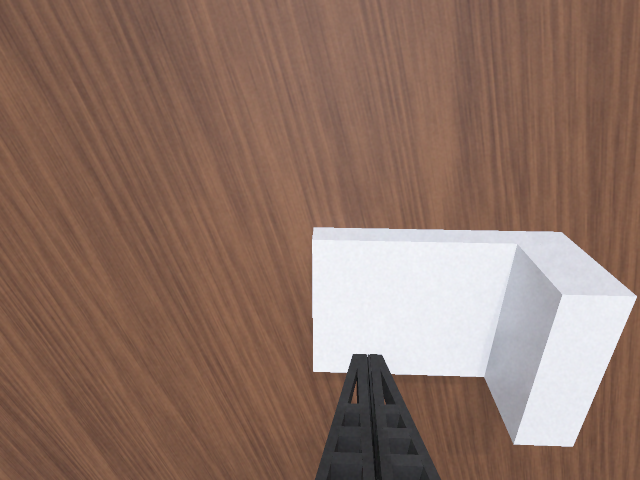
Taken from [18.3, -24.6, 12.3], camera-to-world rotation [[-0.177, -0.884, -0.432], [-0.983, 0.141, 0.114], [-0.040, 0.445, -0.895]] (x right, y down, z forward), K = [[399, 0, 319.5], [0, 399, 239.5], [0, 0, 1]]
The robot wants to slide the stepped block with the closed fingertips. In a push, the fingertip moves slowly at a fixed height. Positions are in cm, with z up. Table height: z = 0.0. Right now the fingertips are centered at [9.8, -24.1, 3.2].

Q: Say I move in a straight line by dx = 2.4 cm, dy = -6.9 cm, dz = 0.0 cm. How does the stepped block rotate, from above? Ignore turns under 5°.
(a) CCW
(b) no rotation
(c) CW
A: c

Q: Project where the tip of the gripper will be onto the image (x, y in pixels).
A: [629, 258]

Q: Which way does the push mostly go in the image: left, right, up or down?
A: right

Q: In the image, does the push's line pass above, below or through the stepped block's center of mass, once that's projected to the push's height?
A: Above it
